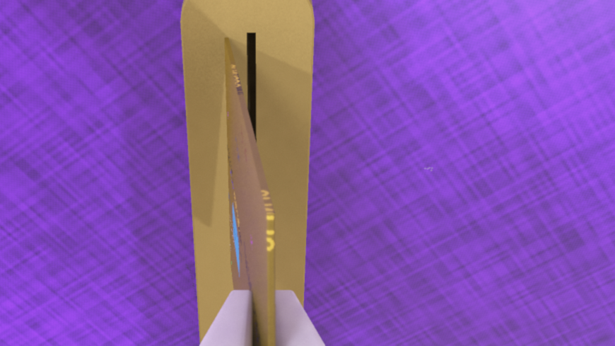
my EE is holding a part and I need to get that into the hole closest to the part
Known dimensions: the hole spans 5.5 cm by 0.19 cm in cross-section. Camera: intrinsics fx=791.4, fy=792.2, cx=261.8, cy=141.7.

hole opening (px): [252, 143]
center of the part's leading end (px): [229, 157]
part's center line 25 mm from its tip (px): [237, 204]
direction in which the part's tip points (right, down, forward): [-0.10, -0.35, 0.93]
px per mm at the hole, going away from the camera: 3.7
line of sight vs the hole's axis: 33°
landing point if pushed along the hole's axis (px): [230, 142]
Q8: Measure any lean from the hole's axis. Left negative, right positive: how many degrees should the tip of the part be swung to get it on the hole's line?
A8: 5°
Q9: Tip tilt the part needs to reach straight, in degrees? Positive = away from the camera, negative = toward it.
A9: -13°
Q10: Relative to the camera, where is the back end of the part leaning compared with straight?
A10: Toward the camera
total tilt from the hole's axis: 14°
